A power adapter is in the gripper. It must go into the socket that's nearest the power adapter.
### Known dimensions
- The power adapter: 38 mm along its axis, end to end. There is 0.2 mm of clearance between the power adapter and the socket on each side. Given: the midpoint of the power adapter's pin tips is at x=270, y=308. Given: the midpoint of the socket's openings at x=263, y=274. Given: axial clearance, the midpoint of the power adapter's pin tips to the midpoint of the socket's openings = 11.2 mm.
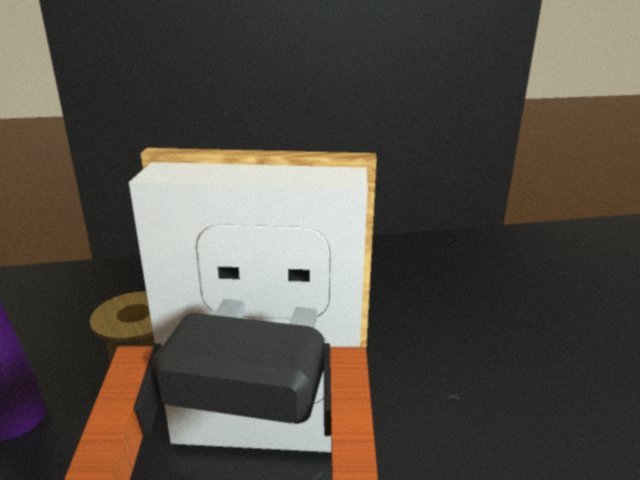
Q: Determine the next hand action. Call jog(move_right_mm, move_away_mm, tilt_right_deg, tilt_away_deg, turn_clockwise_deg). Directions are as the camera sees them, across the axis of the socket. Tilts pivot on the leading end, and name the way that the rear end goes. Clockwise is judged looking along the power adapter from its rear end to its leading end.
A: jog(-4.8, -4.0, 7, -2, 0)
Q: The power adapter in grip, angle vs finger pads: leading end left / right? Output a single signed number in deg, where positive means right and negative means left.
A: +10.8
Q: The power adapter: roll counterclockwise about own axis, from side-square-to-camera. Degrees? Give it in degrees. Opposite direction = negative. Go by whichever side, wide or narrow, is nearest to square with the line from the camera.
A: +24.0
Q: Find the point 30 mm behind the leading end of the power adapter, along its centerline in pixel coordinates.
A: x=237, y=374
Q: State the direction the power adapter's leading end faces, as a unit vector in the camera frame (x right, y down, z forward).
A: [0.19, -0.43, 0.88]
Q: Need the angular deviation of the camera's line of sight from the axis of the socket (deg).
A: 31.2 deg
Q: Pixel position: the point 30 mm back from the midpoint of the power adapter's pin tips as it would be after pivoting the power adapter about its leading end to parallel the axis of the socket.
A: x=252, y=376
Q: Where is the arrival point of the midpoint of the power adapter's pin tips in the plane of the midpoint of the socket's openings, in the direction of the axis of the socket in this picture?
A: x=275, y=288
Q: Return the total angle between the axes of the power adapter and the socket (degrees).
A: 7.3 deg
